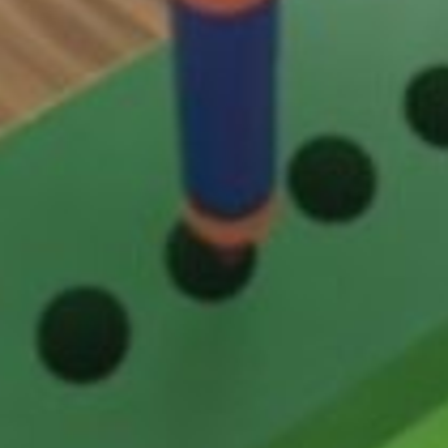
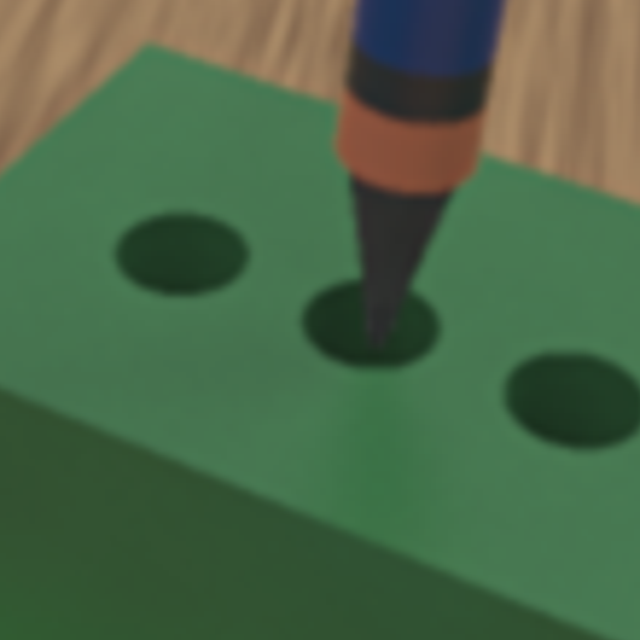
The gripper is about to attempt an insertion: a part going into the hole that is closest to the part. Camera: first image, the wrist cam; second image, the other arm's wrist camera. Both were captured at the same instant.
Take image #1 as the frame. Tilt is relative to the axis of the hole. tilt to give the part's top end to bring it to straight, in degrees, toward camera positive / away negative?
+5°

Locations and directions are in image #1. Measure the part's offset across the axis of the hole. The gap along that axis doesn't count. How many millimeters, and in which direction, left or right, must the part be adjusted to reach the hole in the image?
1.8 mm, left

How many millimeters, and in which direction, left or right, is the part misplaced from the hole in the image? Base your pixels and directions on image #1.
1.8 mm, right

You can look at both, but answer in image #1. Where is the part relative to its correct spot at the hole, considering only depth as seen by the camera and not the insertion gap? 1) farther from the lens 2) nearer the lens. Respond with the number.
2

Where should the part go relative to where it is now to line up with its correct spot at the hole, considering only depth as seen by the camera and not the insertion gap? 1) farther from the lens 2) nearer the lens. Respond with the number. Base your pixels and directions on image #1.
1
